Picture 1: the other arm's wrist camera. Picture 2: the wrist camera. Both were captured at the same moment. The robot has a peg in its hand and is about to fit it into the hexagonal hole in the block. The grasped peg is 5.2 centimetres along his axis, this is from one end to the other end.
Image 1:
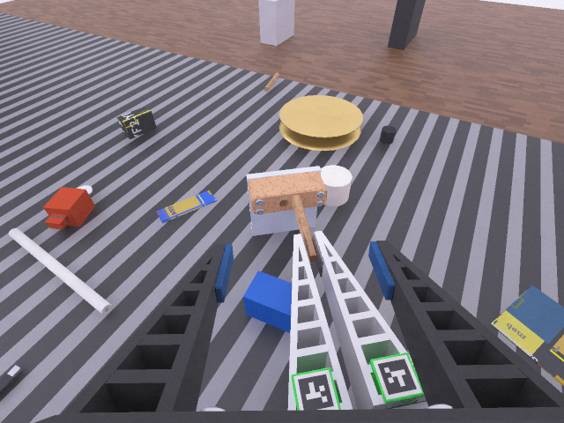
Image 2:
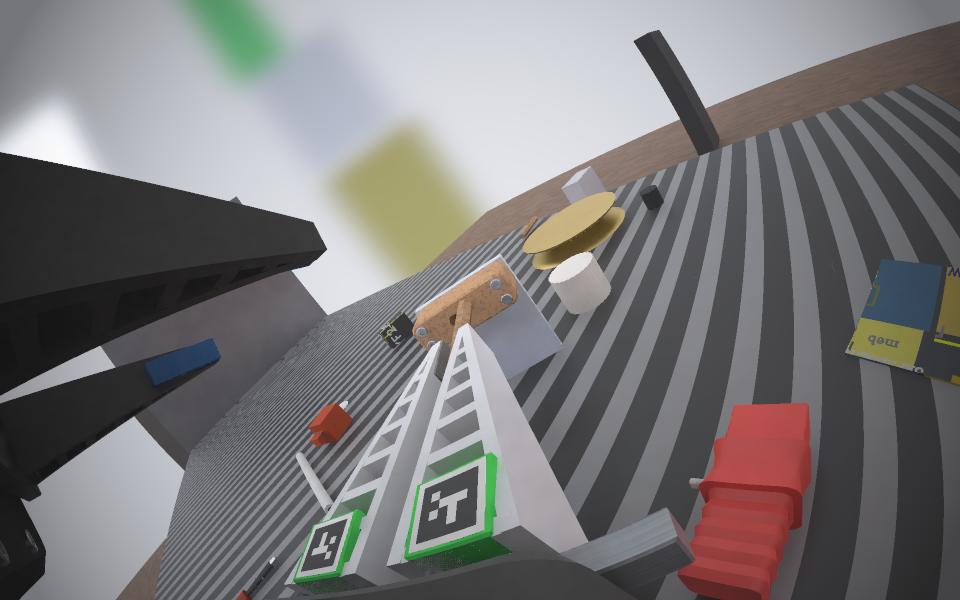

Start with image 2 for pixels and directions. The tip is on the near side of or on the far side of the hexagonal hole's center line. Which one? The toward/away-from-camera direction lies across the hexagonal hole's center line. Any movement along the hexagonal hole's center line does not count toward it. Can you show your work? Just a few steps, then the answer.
Image 2: tip at (465, 305), hexagonal hole at (456, 320)
Image 1: tip at (295, 198), hexagonal hole at (284, 203)
Let g be the gap along the axis, d the offset away from image 2's camera, and s the offset to the right in image 2
s ≈ 2.9 mm
In image 2 it looks -7.9 mm out along the axis: 0.44 g + 0.9 d - 0.02 s = -7.9
In image 1 it looks -1.5 mm out along the axis: 0.71 g + 0.39 d + 0.59 s = -1.5
Solving: g = 0.4 mm, d = -8.9 mm
=> Near side
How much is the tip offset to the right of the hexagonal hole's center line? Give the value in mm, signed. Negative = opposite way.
2.9
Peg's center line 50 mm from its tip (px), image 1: (312, 255)
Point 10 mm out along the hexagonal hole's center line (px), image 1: (286, 213)
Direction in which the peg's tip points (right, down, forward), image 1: [-0.17, -0.72, 0.67]
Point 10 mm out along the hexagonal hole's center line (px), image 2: (454, 330)
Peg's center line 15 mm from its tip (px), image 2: (463, 319)
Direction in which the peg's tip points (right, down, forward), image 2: [0.03, -0.41, 0.91]
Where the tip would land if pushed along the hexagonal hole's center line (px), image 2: (465, 305)
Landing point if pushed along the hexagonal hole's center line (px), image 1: (295, 197)
